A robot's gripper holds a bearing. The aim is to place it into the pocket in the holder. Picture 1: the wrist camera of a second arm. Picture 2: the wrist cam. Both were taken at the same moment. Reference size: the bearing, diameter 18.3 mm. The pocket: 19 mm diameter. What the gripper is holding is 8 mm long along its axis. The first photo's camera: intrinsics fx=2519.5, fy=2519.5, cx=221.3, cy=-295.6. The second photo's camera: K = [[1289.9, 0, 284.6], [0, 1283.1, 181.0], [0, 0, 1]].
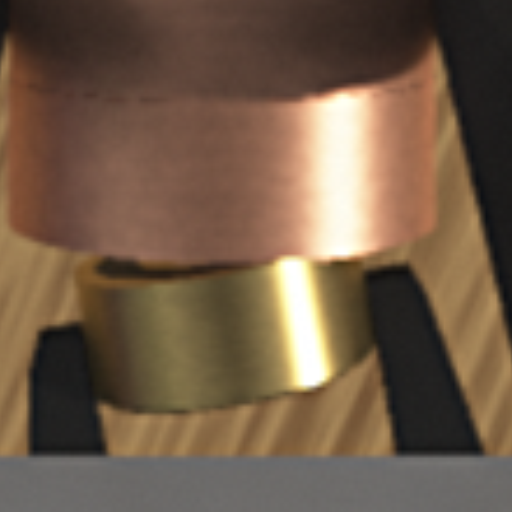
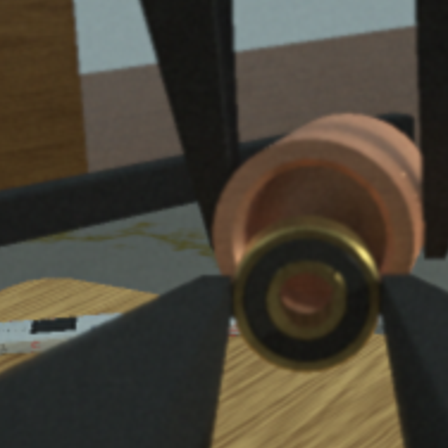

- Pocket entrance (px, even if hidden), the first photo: (221, 218)
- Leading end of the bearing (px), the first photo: (214, 246)
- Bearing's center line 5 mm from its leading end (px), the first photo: (228, 324)
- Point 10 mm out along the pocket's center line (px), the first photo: (221, 382)
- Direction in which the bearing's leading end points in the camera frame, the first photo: [-0.17, -0.98, 0.02]
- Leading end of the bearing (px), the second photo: (306, 286)
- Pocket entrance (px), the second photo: (312, 239)
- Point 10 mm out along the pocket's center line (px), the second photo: (298, 255)
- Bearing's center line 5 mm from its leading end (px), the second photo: (306, 295)
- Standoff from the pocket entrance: 2.8 mm
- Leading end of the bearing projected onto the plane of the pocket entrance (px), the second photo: (310, 281)
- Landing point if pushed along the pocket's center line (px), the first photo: (214, 202)

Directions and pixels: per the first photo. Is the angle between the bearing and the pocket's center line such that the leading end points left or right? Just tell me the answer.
Left

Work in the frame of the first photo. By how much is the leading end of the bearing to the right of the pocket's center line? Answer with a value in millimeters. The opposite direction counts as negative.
-0.5

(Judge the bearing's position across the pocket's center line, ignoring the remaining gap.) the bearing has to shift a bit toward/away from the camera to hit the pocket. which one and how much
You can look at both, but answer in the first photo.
toward, 5.5 mm

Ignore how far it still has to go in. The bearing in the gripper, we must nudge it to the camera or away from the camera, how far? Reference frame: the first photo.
To the camera, 5.5 mm.
